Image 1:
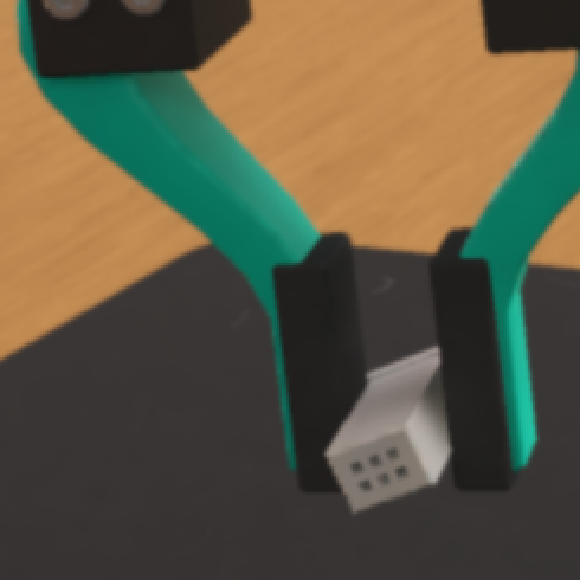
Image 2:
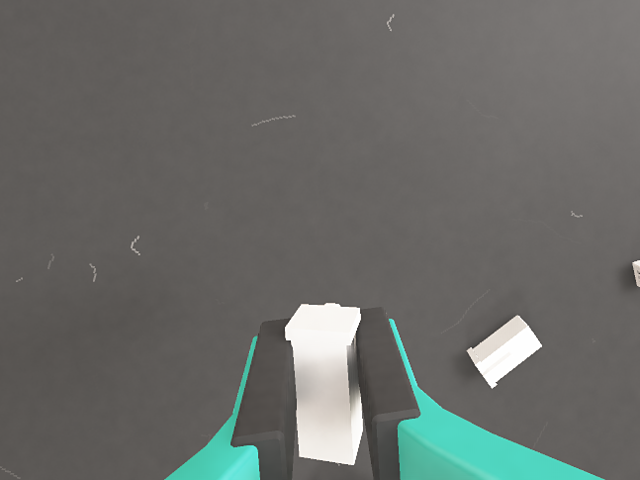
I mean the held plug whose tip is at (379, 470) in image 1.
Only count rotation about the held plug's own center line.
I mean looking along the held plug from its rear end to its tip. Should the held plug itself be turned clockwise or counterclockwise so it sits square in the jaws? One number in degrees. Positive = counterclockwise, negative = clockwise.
19.5
